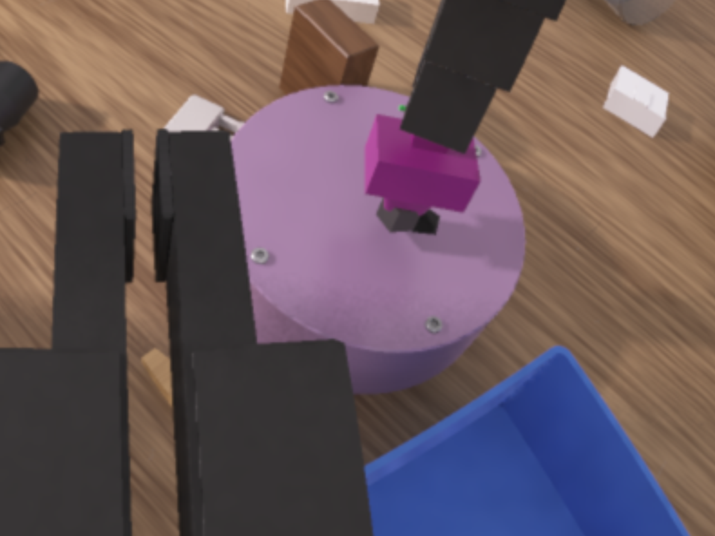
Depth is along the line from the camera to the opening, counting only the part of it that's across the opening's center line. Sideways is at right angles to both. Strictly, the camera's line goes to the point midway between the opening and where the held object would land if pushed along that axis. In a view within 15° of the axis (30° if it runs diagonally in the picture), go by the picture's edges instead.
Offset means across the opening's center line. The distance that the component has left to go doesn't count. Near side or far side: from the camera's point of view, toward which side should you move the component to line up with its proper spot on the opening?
Far side
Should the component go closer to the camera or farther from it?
Farther
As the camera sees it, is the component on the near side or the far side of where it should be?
the near side
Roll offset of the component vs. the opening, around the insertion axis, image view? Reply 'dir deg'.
ccw 14
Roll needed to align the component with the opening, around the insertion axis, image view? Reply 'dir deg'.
cw 14
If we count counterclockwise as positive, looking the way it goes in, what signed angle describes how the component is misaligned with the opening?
14°
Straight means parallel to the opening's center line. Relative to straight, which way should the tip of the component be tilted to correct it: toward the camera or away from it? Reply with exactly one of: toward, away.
away
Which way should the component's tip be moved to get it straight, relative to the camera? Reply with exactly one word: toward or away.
away
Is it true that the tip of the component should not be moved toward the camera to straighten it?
Yes
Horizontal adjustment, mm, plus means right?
8.8 mm
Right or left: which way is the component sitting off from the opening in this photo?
left
